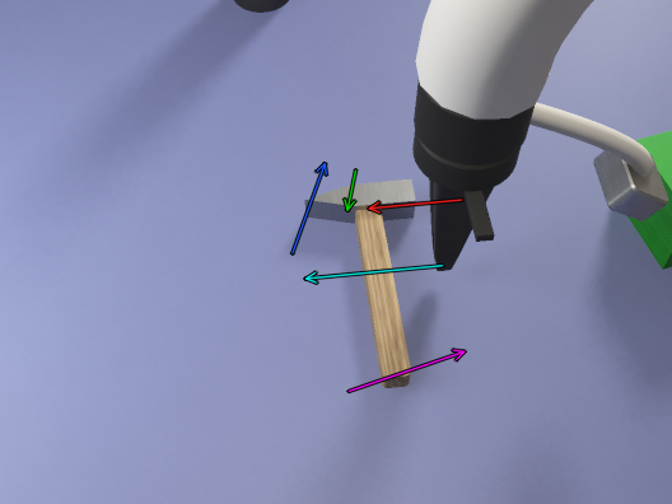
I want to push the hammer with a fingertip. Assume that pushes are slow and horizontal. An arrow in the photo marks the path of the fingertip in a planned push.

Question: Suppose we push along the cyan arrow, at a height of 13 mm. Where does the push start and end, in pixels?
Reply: From (442, 265) to (306, 278)

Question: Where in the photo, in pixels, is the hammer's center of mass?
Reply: (370, 211)

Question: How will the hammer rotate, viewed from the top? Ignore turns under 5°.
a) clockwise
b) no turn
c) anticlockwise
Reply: a
